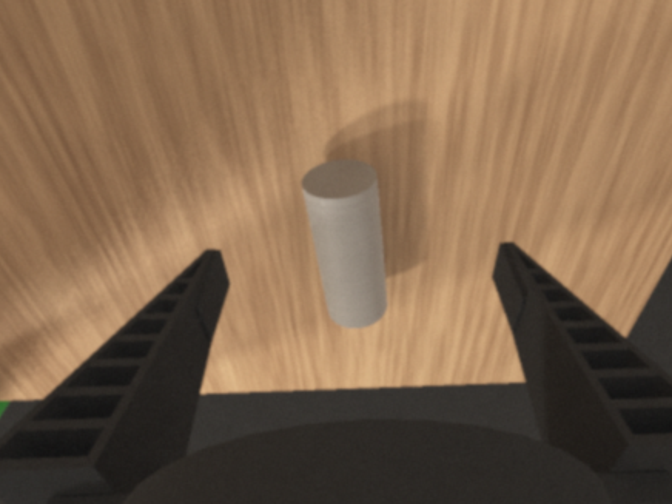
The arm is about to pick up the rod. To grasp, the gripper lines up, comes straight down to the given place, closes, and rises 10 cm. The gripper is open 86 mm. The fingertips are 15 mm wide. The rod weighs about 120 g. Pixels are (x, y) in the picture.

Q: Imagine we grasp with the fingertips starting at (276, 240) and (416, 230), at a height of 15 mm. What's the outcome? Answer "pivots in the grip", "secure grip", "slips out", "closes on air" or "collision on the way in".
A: secure grip
